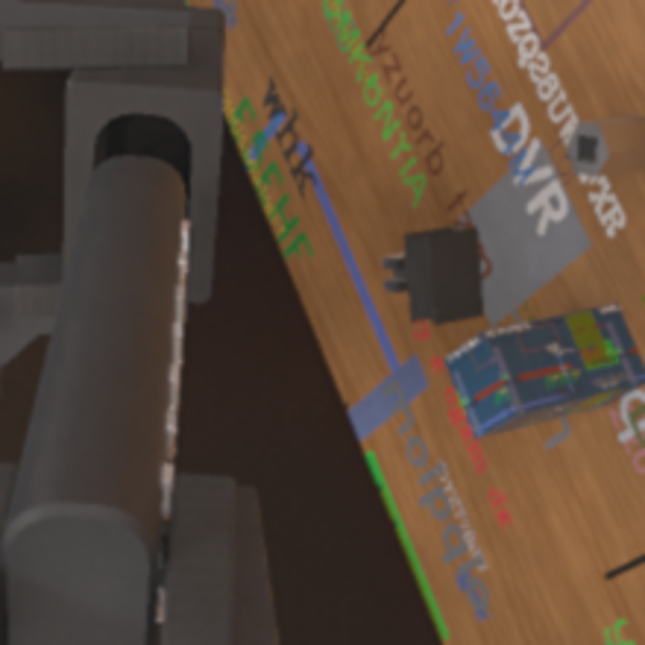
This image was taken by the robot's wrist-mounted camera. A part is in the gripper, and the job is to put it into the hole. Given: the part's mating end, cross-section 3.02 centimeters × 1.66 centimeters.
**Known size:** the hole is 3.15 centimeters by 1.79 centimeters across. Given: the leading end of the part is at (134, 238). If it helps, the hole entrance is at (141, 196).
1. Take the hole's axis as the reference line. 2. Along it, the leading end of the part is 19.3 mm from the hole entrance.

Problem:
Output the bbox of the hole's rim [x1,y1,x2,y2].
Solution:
[91, 113, 192, 274]
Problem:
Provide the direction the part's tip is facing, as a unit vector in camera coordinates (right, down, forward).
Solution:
[0.00, -0.49, 0.87]
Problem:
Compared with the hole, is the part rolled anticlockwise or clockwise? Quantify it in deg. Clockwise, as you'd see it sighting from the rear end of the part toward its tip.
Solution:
0°
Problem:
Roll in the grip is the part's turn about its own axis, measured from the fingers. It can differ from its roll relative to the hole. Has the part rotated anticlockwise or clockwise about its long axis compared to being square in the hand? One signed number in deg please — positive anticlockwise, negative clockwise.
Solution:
0
